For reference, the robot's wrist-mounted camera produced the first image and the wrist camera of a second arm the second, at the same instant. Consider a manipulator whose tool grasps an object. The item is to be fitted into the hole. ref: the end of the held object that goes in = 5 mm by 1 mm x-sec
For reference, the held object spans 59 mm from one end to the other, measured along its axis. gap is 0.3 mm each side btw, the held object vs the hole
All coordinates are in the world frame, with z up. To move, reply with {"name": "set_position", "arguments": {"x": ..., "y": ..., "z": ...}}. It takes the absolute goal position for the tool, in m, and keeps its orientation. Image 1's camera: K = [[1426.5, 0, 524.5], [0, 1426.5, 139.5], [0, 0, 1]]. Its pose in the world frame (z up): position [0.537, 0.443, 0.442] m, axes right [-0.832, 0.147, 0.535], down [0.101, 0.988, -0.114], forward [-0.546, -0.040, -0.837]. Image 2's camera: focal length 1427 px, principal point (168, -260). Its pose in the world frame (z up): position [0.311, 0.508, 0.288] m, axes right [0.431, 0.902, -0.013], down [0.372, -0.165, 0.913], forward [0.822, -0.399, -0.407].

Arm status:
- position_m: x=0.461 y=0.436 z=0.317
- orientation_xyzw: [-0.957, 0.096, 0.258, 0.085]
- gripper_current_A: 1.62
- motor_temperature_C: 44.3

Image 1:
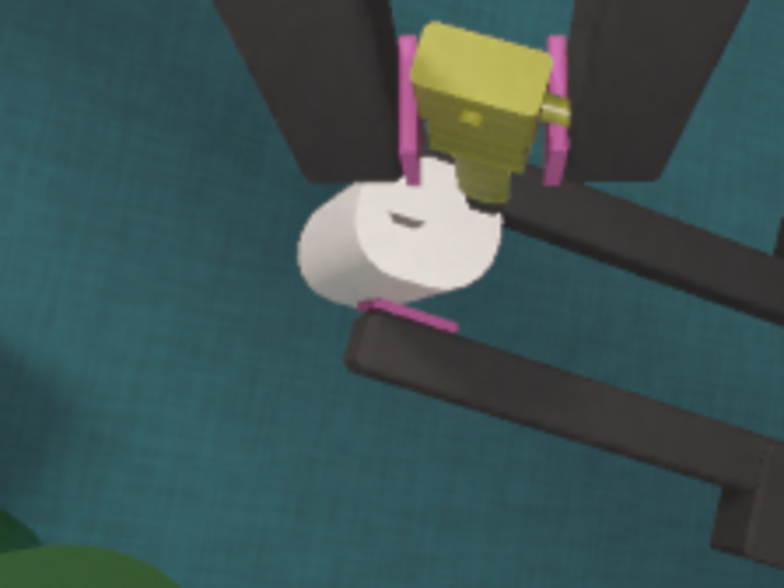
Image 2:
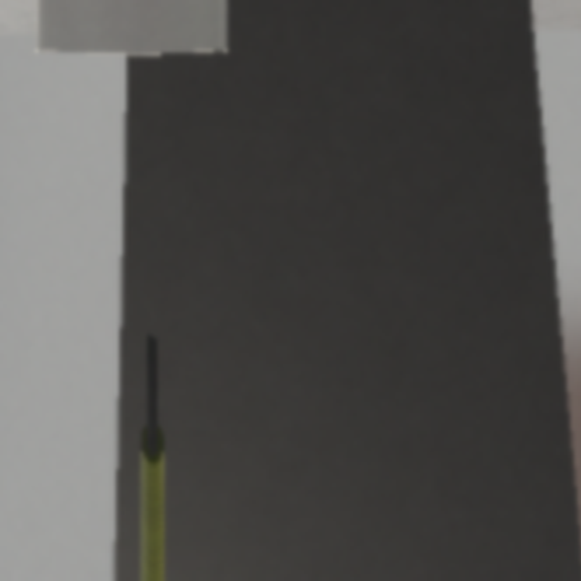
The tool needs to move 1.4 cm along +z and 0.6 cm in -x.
{"name": "set_position", "arguments": {"x": 0.455, "y": 0.436, "z": 0.331}}
